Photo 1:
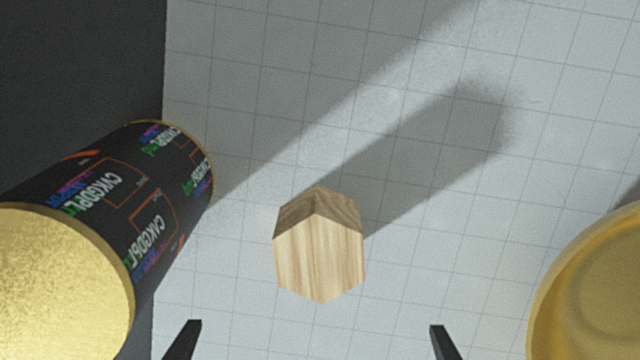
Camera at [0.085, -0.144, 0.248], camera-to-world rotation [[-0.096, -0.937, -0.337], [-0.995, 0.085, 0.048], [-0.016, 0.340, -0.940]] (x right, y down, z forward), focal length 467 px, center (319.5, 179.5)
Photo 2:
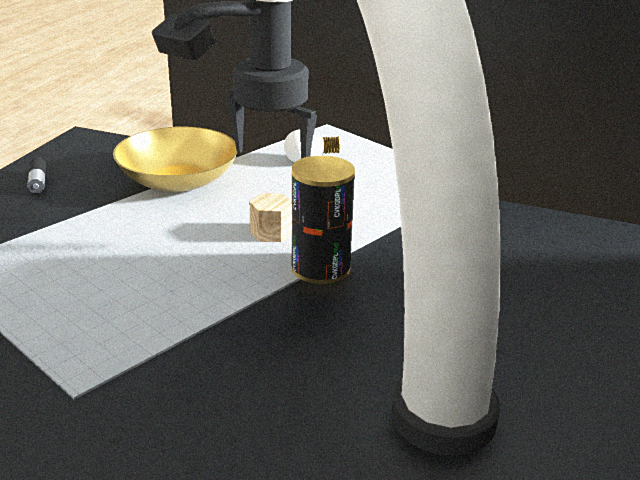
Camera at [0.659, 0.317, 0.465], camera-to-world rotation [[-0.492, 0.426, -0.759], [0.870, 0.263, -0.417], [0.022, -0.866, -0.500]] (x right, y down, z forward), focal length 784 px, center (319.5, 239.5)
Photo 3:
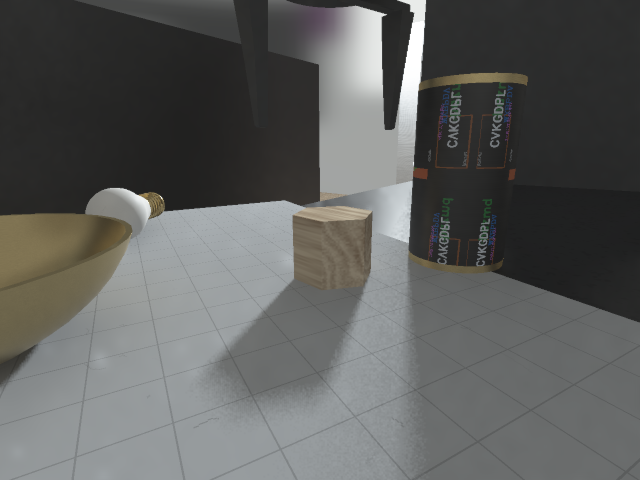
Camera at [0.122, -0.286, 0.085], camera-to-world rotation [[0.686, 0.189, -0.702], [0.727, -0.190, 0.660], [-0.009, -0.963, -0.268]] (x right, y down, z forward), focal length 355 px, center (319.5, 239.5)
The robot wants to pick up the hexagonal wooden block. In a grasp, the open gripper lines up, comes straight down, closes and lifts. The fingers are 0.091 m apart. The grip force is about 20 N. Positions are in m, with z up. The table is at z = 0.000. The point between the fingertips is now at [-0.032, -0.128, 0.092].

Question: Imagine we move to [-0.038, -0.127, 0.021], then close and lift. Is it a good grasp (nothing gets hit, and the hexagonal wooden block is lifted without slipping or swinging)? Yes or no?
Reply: Yes

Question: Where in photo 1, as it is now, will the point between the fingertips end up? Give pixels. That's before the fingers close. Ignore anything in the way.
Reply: [318, 252]

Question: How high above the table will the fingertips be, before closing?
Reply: 0.021 m

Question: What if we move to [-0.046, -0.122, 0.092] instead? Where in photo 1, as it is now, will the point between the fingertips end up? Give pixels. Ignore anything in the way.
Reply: [302, 353]

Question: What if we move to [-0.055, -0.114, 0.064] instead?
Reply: [291, 328]

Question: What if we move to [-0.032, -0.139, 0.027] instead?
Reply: [338, 246]

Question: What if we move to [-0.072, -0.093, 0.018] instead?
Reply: [264, 305]

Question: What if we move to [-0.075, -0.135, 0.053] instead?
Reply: [338, 344]

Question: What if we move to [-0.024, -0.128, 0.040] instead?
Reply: [316, 245]

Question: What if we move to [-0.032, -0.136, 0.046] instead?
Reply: [333, 264]
